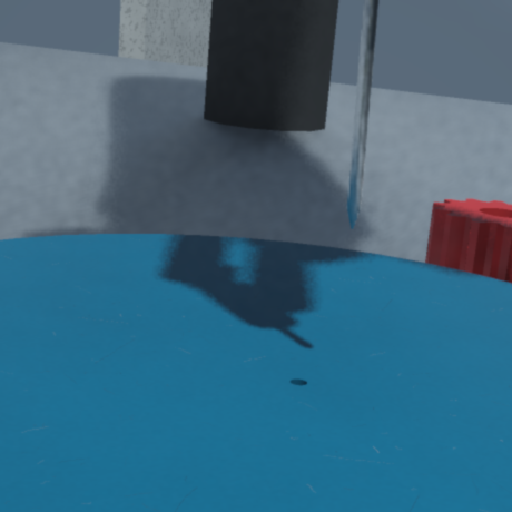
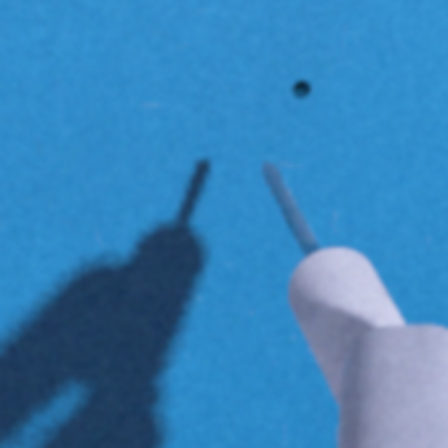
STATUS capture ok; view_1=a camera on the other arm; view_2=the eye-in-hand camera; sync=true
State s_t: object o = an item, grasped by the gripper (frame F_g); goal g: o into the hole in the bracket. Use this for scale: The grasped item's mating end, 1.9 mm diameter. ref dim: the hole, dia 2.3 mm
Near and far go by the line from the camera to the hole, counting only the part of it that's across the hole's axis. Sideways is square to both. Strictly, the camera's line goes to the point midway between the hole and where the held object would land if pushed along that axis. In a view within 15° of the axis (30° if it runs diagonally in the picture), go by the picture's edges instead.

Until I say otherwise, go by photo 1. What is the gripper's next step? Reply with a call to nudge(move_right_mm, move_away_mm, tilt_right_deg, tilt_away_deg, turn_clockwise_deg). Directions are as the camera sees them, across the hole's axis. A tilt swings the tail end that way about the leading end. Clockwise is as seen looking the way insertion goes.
nudge(-5.0, -7.4, 1, -1, 0)

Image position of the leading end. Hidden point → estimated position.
(352, 228)

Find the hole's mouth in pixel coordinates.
(298, 382)

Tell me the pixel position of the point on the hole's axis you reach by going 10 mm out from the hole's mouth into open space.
(305, 310)

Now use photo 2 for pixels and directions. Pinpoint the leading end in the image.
(264, 161)

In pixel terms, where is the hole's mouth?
(301, 89)

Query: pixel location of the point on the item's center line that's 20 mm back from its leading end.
(304, 237)

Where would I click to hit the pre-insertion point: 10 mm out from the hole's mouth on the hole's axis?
(320, 119)

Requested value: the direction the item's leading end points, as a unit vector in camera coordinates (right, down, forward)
[-0.27, -0.54, 0.80]

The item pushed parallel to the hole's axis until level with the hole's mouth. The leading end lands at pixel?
(229, 99)

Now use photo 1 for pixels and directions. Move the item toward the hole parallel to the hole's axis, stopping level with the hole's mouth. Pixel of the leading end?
(336, 367)

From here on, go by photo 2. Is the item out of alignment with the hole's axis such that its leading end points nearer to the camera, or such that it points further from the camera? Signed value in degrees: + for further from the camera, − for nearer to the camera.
-2

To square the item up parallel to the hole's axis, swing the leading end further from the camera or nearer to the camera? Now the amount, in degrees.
further, 2°
